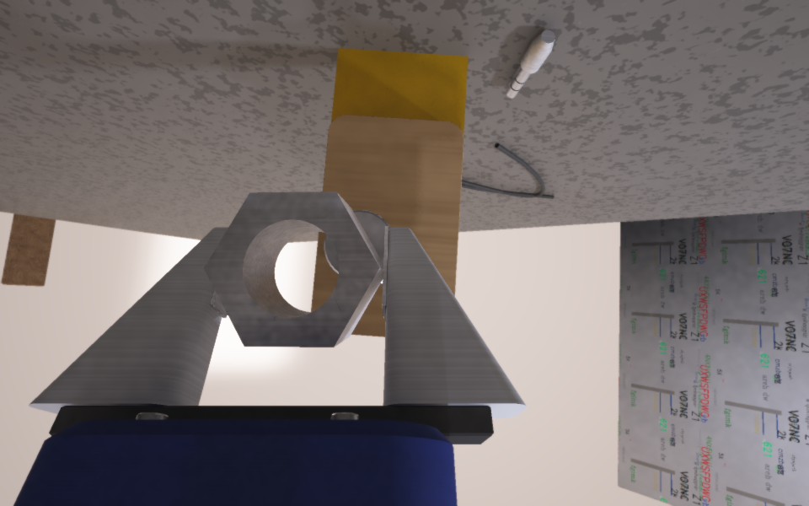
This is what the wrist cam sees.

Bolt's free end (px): [358, 244]
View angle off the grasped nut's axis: 16.5°
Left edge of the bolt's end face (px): [325, 244]
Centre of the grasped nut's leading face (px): [314, 271]
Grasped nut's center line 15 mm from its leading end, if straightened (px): [300, 268]
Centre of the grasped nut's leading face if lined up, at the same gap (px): [355, 241]
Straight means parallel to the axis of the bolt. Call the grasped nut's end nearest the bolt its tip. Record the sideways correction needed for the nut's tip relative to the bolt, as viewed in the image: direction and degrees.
Left, 2.6°
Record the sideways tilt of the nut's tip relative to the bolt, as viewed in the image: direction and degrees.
Right, 2.6°
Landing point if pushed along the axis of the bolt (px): [320, 272]
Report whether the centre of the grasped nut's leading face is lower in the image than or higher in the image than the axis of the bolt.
Lower
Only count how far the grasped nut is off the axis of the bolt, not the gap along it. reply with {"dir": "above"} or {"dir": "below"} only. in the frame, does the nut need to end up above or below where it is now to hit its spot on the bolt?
{"dir": "above"}
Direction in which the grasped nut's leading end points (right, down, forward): [0.05, 0.09, 0.99]
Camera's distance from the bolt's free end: 12.3 cm
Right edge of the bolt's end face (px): [392, 244]
